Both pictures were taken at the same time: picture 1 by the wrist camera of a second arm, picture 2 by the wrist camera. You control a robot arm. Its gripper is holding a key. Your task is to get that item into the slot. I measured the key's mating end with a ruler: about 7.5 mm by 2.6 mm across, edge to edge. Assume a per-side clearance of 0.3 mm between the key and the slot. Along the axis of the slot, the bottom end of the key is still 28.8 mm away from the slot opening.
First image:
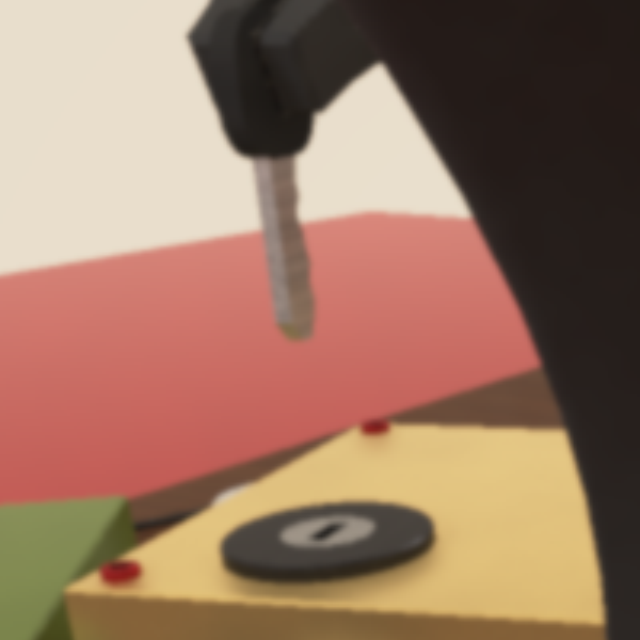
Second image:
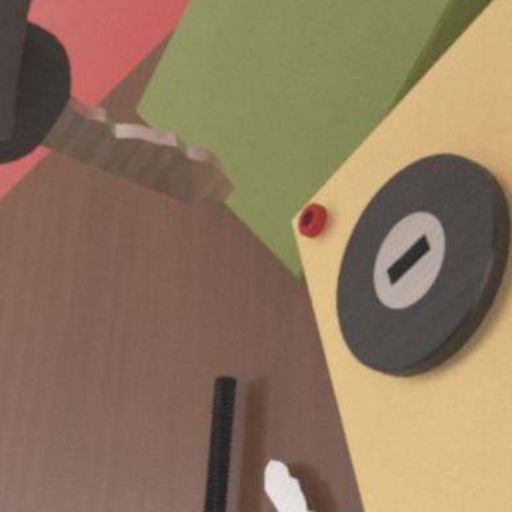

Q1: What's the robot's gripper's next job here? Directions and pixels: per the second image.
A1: It's lined up and straight, so guide it straight in.
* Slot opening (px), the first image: (328, 531)
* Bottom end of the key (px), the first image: (300, 339)
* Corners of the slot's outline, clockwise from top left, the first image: (305, 539), (331, 522), (350, 523), (324, 540)
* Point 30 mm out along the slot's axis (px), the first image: (299, 330)
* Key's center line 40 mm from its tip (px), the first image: (258, 39)
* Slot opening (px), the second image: (408, 260)
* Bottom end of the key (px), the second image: (229, 187)
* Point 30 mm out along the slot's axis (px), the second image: (221, 183)
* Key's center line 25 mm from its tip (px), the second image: (52, 115)
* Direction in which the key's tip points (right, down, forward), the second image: [0.88, 0.33, 0.35]
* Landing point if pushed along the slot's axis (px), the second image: (407, 260)
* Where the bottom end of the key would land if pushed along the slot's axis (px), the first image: (327, 531)
